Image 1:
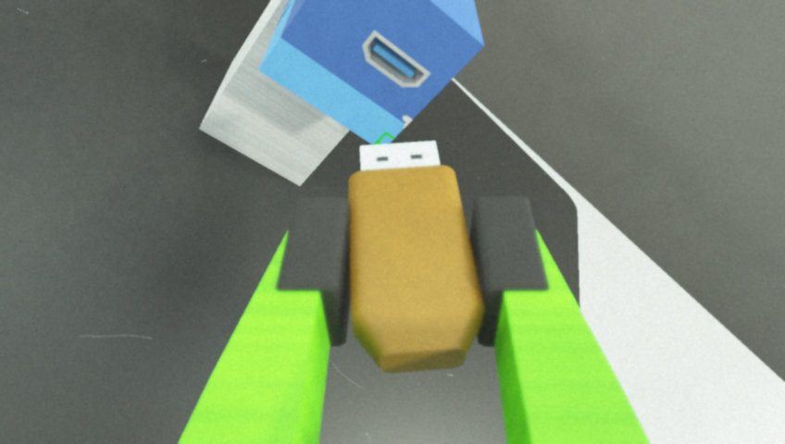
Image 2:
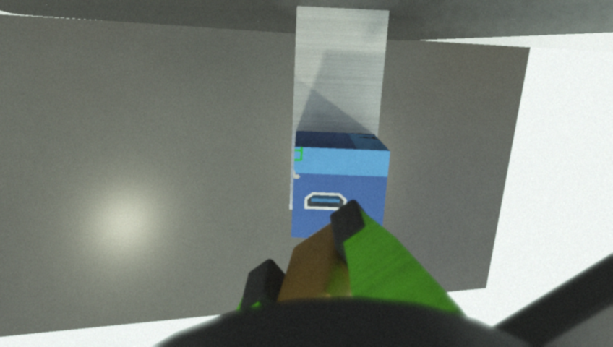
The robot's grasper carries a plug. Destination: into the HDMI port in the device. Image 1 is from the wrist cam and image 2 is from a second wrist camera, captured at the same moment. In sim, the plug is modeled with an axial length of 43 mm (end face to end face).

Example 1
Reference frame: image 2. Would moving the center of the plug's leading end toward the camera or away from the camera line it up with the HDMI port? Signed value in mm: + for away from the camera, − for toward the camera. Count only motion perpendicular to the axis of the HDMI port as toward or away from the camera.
0.8
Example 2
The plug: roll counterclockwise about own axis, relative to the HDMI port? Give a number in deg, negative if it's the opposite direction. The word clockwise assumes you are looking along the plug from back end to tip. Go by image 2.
40.1
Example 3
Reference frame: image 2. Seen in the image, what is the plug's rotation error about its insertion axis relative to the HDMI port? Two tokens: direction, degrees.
anticlockwise 40.1
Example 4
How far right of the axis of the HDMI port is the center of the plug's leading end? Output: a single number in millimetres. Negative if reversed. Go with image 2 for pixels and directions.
-2.0
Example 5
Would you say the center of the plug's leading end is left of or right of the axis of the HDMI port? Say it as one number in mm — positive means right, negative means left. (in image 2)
-2.0
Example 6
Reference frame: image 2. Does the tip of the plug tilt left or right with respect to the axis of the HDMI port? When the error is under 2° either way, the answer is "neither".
right
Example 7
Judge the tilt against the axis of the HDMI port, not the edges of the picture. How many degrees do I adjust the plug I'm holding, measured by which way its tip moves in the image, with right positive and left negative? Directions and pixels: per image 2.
-6.5°
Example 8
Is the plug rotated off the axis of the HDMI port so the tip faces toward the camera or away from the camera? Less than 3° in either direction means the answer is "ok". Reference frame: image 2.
ok
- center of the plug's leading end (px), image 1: (397, 151)
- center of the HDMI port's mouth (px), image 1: (393, 63)
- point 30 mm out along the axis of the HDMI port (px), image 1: (390, 139)
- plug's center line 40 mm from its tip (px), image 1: (420, 340)
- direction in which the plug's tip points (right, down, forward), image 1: [-0.07, -0.74, 0.67]
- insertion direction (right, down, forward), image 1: [0.02, -0.69, 0.72]
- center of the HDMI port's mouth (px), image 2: (325, 201)
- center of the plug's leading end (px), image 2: (324, 233)
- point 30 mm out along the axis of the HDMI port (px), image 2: (330, 231)
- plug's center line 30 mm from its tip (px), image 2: (317, 281)
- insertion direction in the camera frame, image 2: [-0.01, -0.27, 0.96]
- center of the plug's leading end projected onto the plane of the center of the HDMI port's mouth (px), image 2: (320, 200)
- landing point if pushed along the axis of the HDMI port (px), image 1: (399, 69)
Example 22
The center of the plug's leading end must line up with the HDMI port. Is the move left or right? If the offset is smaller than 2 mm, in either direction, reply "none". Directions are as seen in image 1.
none
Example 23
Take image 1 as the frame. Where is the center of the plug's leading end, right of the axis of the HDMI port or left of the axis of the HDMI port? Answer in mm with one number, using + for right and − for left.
1.4
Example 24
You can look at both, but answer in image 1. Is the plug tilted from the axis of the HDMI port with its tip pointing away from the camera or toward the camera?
toward
